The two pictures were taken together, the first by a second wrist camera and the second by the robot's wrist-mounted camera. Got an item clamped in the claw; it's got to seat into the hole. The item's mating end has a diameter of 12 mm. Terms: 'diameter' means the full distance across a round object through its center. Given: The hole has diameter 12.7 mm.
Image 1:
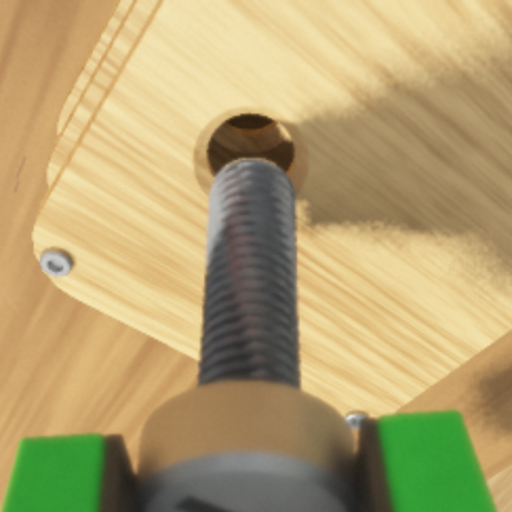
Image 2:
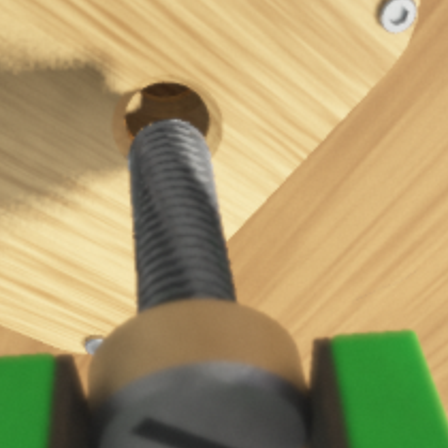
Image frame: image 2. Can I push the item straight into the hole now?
Yes. It's lined up and straight, so guide it straight in.
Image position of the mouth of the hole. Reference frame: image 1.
(251, 164)
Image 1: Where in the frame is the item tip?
(252, 195)
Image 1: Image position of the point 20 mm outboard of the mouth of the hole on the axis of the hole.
(253, 256)
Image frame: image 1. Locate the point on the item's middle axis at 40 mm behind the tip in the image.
(248, 431)
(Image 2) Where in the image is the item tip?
(169, 156)
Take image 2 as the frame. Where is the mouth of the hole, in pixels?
(168, 129)
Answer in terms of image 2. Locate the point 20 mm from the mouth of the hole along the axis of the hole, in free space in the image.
(173, 215)
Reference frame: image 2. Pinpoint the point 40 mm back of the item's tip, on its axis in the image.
(193, 361)
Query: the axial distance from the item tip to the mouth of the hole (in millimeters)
6.9 mm
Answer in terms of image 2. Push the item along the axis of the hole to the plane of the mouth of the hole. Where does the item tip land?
(167, 128)
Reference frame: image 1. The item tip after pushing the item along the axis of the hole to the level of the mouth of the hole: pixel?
(251, 165)
